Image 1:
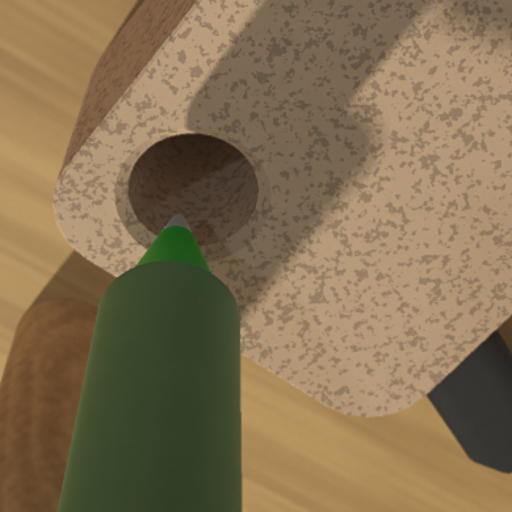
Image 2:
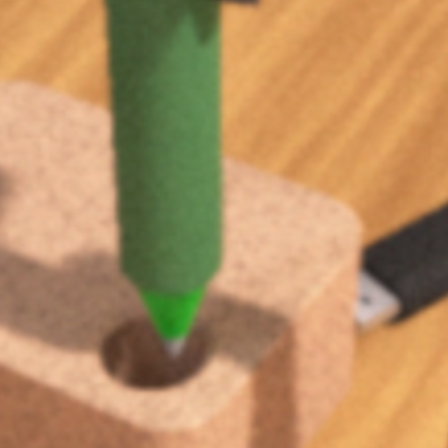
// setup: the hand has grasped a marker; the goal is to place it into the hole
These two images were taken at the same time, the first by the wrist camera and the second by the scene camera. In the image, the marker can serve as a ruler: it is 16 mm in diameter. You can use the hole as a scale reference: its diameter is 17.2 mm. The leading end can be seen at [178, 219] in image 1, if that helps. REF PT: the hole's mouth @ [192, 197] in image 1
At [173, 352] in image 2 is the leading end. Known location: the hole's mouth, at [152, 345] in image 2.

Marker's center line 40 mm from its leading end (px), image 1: [156, 454]
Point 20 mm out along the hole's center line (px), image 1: [185, 292]
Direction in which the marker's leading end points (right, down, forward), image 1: [0.01, -0.38, 0.93]
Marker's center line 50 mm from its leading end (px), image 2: [166, 108]
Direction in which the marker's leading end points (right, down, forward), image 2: [0.05, 0.66, 0.75]
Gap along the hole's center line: 0.1 mm
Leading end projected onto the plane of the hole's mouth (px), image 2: [173, 352]
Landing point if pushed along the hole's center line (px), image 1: [178, 218]

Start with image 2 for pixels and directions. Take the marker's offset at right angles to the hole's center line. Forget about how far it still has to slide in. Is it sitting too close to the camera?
Yes

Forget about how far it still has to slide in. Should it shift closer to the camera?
No

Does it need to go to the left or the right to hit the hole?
left

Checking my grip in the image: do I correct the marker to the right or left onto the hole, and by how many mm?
Left, 3.3 mm

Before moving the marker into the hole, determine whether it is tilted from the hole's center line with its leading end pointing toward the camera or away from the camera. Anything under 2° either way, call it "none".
none

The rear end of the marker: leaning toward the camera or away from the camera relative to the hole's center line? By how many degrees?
0°

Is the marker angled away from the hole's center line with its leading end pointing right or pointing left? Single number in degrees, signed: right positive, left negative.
0

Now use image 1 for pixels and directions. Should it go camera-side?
Yes.
